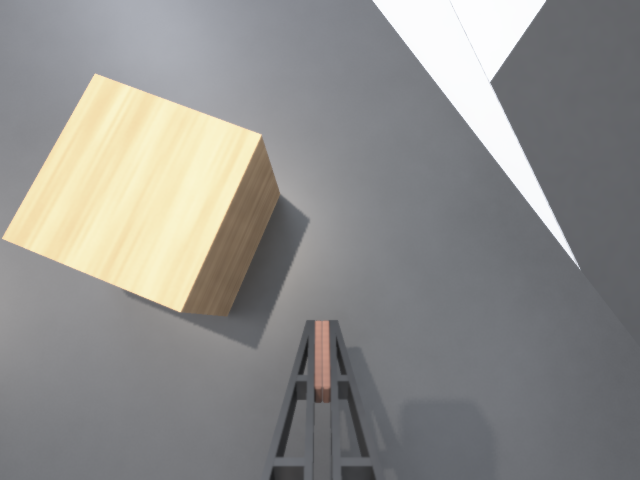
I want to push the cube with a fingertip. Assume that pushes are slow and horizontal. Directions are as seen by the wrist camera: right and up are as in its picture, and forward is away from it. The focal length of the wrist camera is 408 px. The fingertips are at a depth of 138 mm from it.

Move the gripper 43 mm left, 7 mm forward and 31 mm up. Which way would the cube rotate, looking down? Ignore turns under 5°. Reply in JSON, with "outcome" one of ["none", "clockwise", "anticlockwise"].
{"outcome": "none"}
